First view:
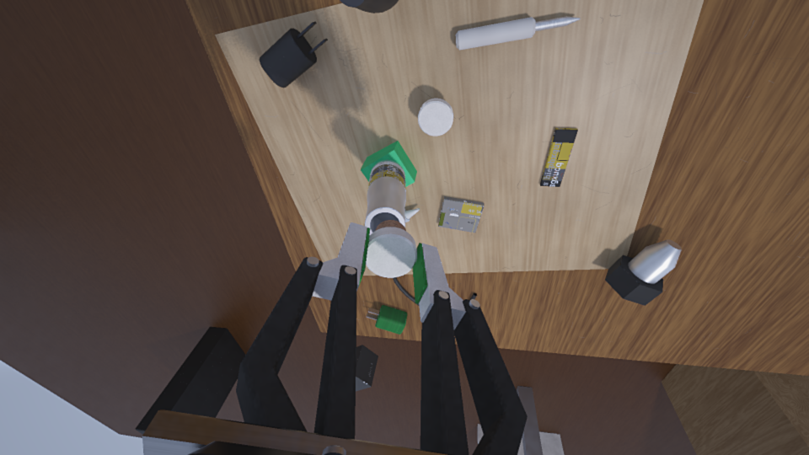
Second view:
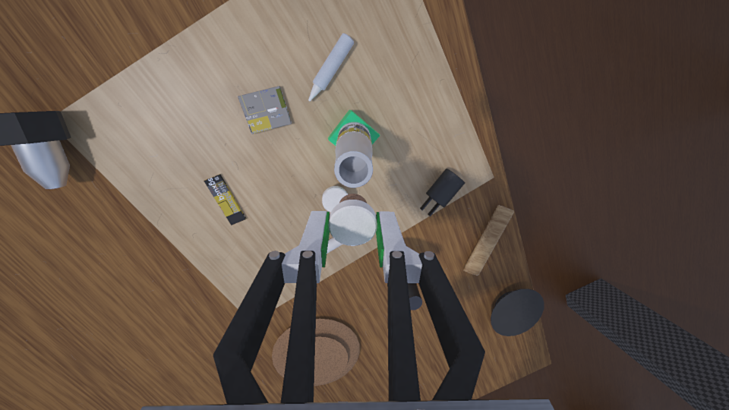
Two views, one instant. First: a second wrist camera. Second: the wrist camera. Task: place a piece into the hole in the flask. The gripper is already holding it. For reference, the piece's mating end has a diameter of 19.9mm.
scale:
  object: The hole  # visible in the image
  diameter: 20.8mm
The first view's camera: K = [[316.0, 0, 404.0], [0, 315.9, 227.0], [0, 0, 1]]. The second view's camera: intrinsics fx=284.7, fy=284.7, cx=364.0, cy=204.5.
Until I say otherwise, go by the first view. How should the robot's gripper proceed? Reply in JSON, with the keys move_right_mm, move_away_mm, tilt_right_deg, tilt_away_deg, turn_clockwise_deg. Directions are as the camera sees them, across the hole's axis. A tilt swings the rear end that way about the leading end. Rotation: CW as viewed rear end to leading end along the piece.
{"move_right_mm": -3.8, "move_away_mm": 12.6, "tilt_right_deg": 0, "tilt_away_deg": 2, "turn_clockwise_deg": 0}
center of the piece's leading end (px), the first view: (390, 233)
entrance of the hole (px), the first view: (385, 225)
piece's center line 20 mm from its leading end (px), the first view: (390, 253)
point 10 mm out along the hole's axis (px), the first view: (384, 233)
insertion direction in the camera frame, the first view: [-0.02, -0.53, 0.85]
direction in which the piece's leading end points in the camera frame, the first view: [-0.03, -0.51, 0.86]
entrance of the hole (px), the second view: (353, 170)
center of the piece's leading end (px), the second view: (353, 206)
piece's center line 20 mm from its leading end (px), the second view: (352, 223)
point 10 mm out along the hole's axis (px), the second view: (353, 175)
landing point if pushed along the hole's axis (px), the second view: (353, 187)
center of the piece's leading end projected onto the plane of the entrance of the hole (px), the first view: (391, 209)
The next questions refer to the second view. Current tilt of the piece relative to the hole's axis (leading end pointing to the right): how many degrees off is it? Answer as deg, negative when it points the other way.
-0.3
